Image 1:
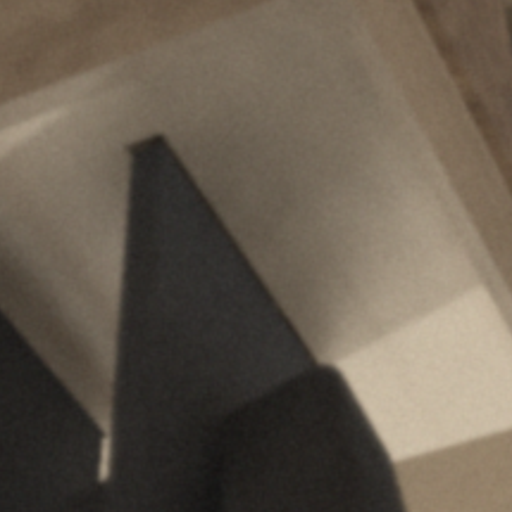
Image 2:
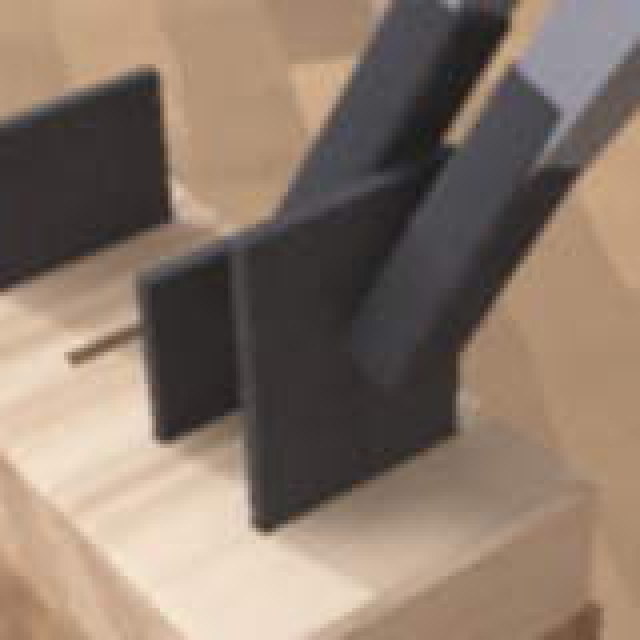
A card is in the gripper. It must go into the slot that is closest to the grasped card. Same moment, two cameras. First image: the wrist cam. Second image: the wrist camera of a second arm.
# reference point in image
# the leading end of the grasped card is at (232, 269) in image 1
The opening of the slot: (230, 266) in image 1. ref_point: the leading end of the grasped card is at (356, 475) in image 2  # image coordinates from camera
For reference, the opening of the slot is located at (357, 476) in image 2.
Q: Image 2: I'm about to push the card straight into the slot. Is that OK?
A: Yes. It's lined up and straight, so push it straight in.
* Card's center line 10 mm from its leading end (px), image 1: (231, 388)
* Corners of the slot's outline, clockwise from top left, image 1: (123, 146), (161, 132), (324, 371), (289, 381)
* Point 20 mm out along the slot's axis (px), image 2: (354, 307)
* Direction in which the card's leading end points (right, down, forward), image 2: [0.04, 0.75, 0.67]
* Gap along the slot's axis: 0.2 mm
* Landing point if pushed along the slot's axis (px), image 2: (356, 477)
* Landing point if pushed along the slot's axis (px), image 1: (232, 267)
